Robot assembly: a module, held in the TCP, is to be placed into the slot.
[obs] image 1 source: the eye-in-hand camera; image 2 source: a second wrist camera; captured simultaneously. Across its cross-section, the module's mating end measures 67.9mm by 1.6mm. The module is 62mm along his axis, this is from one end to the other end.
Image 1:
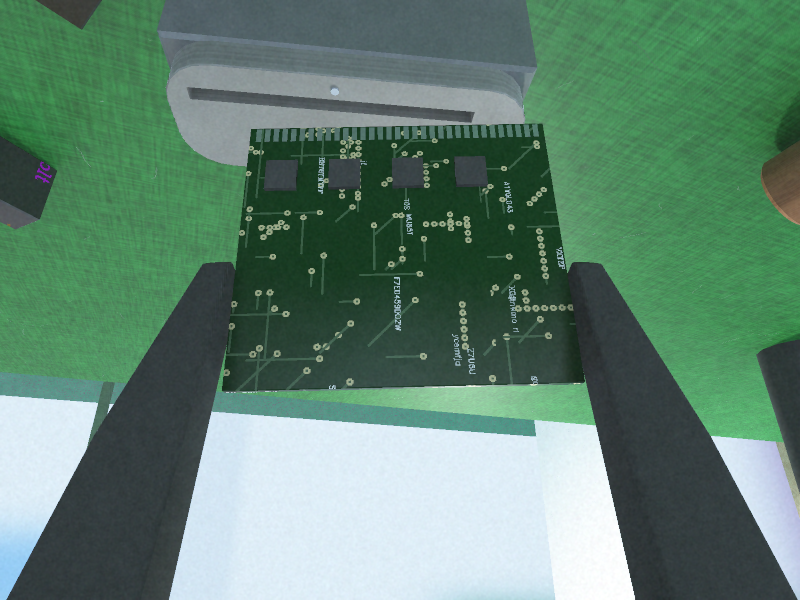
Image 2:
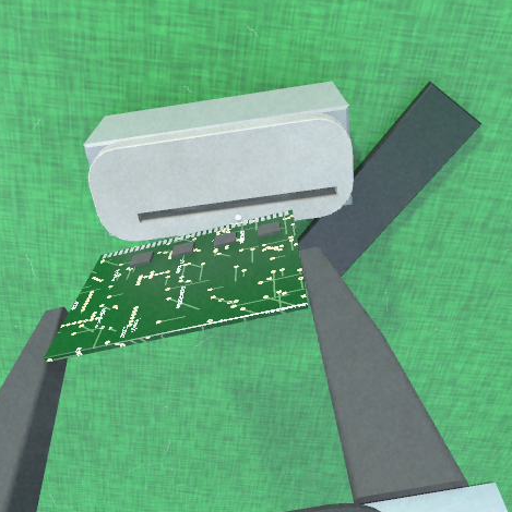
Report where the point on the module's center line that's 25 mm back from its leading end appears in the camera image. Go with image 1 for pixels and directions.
(399, 219)
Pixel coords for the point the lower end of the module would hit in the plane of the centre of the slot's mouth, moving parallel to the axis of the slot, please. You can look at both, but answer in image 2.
(196, 222)
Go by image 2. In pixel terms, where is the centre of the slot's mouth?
(236, 205)
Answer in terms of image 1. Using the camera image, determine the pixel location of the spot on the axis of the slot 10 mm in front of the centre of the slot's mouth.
(332, 136)
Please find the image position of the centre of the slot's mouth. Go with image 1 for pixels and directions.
(334, 105)
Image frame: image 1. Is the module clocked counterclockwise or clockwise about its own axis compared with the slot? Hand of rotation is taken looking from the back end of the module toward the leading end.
Counterclockwise
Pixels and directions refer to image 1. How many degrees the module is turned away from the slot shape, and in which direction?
7° counterclockwise
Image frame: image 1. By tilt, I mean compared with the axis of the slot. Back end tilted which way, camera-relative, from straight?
Away from the camera.
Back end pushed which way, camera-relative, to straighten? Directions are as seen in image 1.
Toward the camera.
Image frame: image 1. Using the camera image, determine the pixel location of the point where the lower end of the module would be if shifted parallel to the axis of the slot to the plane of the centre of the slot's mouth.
(397, 96)
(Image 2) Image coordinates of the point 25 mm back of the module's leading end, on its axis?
(186, 267)
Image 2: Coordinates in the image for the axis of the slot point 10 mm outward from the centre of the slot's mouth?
(236, 216)
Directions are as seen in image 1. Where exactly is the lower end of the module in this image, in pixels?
(397, 127)
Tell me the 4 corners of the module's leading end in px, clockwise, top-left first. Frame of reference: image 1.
(256, 128), (536, 122), (535, 127), (258, 132)
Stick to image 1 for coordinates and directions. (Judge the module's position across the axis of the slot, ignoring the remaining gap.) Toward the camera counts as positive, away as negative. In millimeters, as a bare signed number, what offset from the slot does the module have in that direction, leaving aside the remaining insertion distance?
4
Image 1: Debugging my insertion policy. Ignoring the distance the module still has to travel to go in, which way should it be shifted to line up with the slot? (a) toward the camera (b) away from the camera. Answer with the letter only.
b
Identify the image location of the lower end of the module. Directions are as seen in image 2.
(194, 234)
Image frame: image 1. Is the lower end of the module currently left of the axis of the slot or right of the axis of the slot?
Right
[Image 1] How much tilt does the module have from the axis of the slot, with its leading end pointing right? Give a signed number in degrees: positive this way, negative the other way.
-1
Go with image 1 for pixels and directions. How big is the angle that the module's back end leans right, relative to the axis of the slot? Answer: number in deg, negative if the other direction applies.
1
